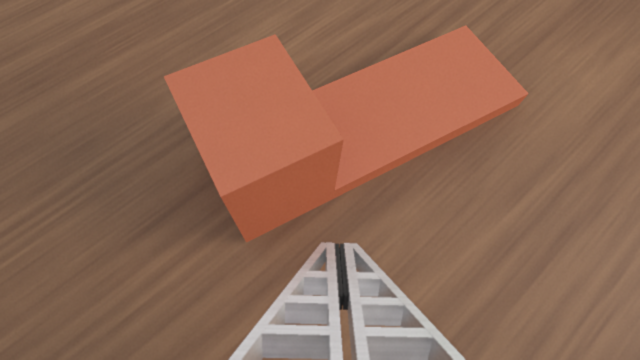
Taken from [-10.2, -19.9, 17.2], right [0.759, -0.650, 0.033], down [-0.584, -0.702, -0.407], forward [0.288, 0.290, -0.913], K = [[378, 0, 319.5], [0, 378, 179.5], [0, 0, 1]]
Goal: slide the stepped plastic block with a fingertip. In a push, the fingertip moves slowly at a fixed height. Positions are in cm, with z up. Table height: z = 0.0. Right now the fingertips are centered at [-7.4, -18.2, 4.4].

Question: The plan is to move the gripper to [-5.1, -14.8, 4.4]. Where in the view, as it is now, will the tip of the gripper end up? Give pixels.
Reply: [322, 144]

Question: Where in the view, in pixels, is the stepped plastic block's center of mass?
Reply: [314, 130]

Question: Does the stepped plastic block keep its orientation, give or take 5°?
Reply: Yes

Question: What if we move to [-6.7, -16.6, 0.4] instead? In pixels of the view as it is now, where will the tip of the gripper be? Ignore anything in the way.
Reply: [319, 235]

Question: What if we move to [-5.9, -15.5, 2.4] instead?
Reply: [317, 190]
